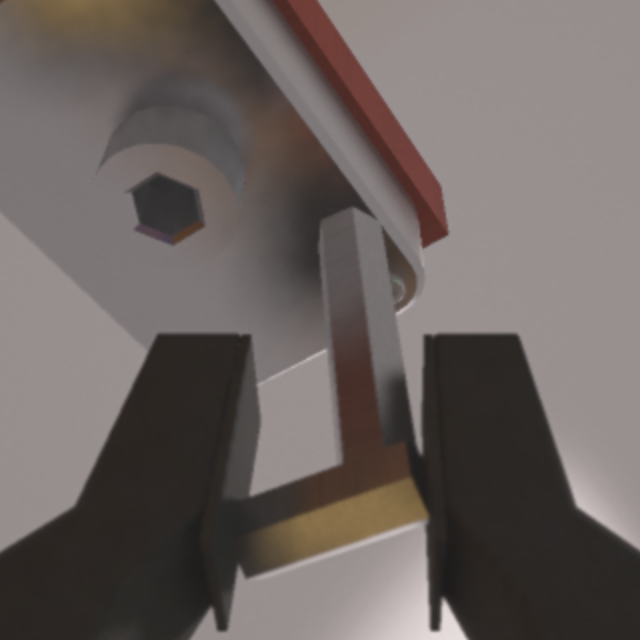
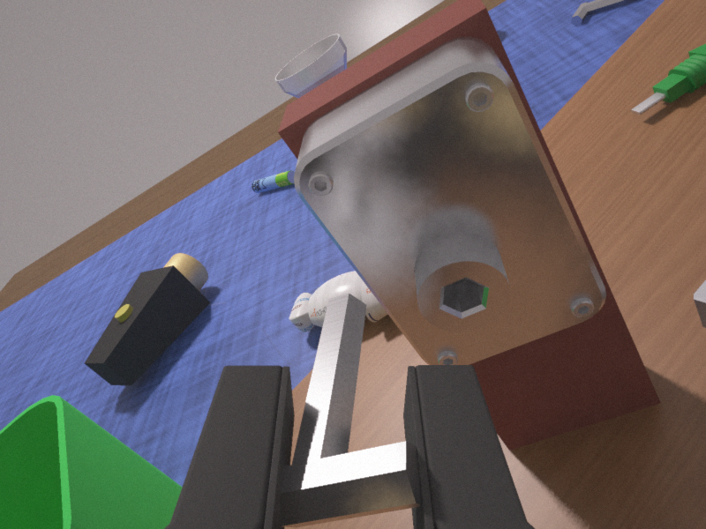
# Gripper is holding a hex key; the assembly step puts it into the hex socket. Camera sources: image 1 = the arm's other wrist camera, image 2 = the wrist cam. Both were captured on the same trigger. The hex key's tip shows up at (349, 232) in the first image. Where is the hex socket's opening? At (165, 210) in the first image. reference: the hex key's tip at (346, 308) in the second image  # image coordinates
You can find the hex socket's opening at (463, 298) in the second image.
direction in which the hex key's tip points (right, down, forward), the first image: [-0.10, -0.70, 0.71]
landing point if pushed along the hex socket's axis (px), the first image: (348, 211)
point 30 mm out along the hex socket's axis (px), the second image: (491, 438)
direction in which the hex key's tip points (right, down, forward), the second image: [0.10, -0.53, 0.84]
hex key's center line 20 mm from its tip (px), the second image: (332, 391)
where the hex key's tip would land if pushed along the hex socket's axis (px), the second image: (347, 292)
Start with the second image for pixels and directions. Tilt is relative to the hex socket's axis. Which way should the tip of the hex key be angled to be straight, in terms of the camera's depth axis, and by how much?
Toward the camera, 4°
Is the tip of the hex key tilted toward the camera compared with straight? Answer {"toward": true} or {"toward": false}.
{"toward": false}
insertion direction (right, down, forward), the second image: [0.03, -0.59, 0.80]
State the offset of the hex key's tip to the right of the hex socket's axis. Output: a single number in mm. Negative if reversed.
-20.8
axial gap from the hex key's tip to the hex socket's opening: 4.4 mm
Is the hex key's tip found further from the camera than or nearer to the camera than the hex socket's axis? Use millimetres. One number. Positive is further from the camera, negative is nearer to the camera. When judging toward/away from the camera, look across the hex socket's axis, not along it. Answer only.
-3.0
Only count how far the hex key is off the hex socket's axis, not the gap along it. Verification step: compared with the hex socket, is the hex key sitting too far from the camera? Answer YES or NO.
NO
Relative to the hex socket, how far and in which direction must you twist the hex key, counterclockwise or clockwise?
Twist it 8° counterclockwise.
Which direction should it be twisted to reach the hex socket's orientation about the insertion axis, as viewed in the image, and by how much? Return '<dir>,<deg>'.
counterclockwise,8
